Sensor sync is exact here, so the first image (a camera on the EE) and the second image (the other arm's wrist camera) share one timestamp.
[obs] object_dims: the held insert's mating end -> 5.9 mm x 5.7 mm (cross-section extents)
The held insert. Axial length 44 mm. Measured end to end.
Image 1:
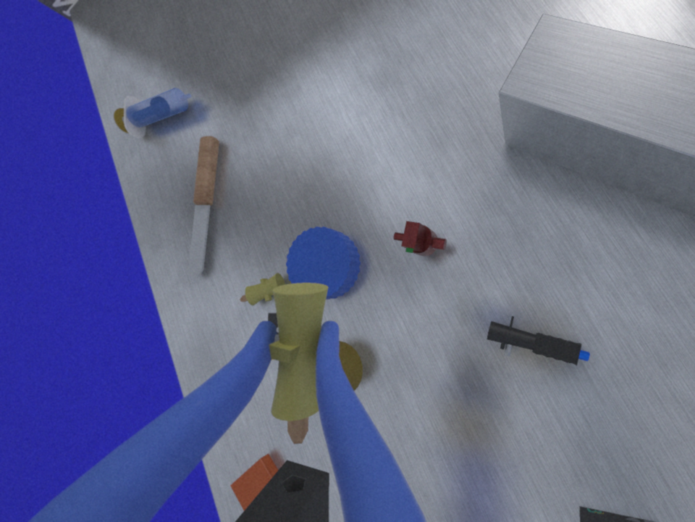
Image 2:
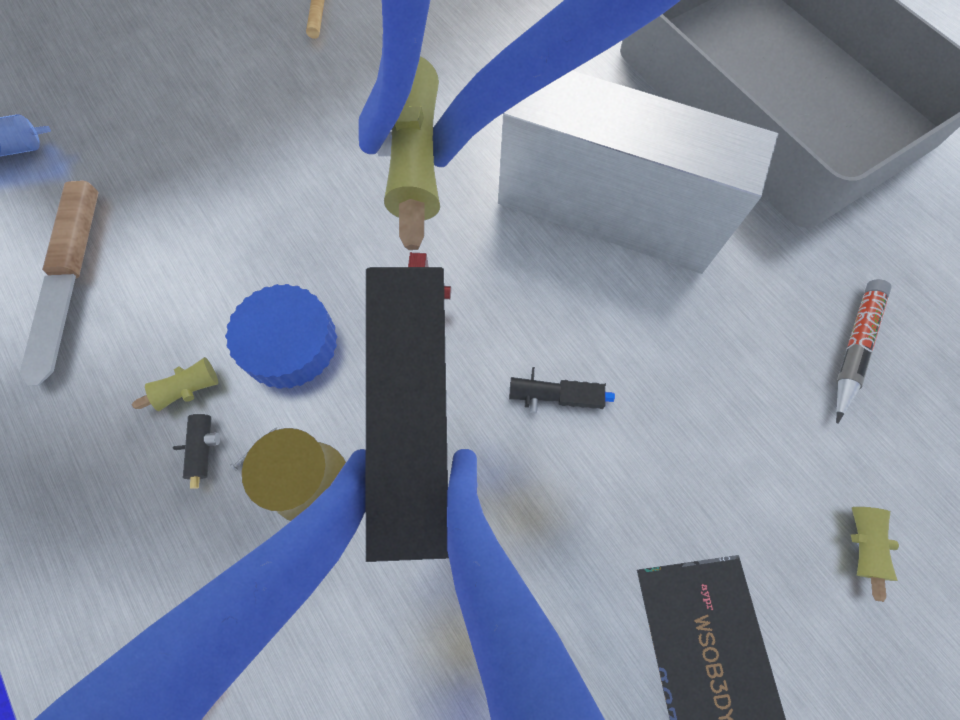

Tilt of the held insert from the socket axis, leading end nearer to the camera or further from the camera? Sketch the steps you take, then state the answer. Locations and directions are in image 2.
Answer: Leading end at (412, 247)
30 mm back along its center line: (412, 131)
If it were straight, that would be at (411, 127)
The difference has a component of 3.7 px further from the camera
At about 2.25 px/mm, that's 3.7 / 2.25 = 1.6 mm
Its tail end leans asin(1.6 / 30) = 3° that way, so its leading end points nearer to the camera
Final answer: Nearer
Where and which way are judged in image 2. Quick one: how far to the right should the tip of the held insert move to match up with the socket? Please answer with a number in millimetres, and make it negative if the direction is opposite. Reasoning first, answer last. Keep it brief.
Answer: Leading end at (412, 247), socket at (412, 295)
Gap along the axis ≈ 11.9 mm
Pushed straight in, it lands at (413, 297)
Its miss has a component of 0.7 px to the right
Scale that way ≈ 4.4 px/mm
Offset = 0.7 / 4.4 = 0.2 mm
Final answer: -0.2
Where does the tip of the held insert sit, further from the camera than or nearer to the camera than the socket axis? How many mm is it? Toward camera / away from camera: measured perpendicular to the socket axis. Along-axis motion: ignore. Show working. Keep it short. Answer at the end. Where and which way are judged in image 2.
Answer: Image 2: leading end at (412, 247), socket at (412, 295)
Image 1: leading end at (297, 440), socket at (293, 483)
Let g be the gap along the axis, d the offset away from image 2's camera, and s the offset to the right in image 2
s ≈ 0.1 mm
In image 2 it looks 11.0 mm out along the axis: 0.97 g - 0.24 d = 11.0
In image 1 it looks 10.5 mm out along the axis: 0.77 g + 0.56 d - 0.29 s = 10.5
Solving: g = 11.9 mm, d = 2.4 mm
Final answer: Further, 2.4 mm
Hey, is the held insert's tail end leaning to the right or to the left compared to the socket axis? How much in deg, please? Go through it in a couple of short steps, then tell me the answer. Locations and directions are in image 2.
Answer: Leading end at (412, 247)
30 mm back along its center line: (412, 131)
If it were straight, that would be at (411, 127)
The difference has a component of 1.2 px to the right
At about 4.16 px/mm, that's 1.2 / 4.16 = 0.3 mm
Its tail end leans asin(0.3 / 30) = 1° that way, so its leading end points to the left
Final answer: Right, 1 deg
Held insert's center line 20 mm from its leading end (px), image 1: (299, 373)
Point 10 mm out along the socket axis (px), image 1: (293, 451)
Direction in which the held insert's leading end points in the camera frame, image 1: [-0.04, 0.99, 0.12]
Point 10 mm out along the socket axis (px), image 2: (411, 252)
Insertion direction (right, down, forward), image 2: [0.03, 0.99, -0.12]
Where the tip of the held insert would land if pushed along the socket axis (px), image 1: (298, 478)
